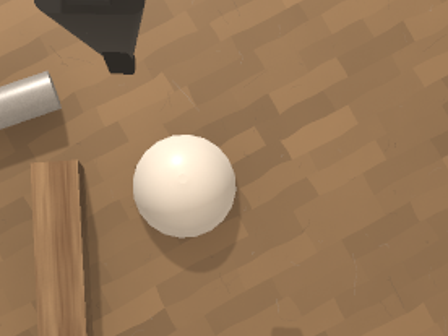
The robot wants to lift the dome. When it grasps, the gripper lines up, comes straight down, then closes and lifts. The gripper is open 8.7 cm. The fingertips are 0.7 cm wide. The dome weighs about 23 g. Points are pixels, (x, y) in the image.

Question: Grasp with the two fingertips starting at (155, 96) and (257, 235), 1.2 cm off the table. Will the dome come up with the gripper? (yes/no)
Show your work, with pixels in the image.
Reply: Way in: clear.
The fingers overlap it by 1.2 cm from their tips.
They meet a corner or a slope.
That's too steep for friction to hold.
Answer: no
